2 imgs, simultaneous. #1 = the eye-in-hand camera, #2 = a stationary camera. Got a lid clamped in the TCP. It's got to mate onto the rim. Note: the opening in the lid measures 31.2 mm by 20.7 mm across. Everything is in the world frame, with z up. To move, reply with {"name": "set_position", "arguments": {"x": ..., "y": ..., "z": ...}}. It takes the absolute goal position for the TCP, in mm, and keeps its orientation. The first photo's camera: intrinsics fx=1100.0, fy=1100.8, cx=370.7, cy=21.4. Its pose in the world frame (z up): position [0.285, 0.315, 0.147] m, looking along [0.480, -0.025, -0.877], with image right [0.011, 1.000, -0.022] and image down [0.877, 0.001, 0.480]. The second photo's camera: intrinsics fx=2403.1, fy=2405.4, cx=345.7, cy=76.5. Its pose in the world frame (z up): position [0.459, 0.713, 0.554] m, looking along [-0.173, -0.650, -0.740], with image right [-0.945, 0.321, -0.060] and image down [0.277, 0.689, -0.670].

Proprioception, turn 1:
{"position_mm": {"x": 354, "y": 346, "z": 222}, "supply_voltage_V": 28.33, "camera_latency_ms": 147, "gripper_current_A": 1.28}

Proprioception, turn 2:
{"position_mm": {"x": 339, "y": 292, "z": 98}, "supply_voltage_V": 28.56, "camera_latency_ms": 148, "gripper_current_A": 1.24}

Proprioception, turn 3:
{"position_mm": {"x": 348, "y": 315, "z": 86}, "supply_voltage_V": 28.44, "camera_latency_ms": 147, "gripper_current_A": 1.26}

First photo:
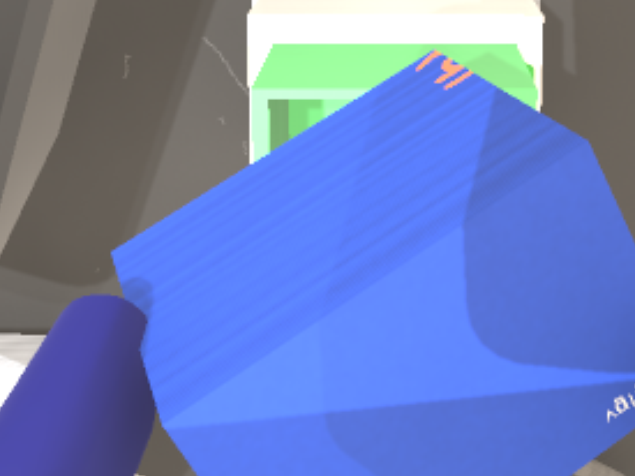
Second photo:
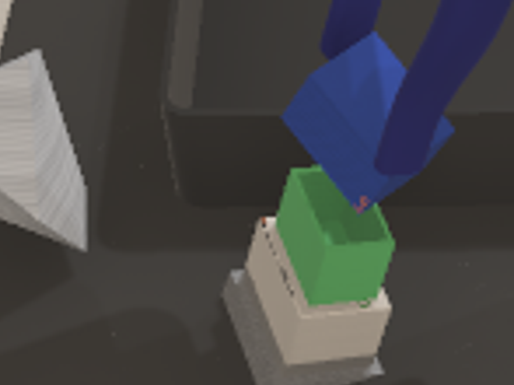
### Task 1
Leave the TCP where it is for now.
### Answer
{"name": "set_position", "arguments": {"x": 348, "y": 315, "z": 86}}
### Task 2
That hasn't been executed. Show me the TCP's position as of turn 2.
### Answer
{"x": 339, "y": 292, "z": 98}
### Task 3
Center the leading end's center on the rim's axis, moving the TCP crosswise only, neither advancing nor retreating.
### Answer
{"name": "set_position", "arguments": {"x": 348, "y": 320, "z": 86}}
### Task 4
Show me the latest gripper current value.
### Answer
1.26 A
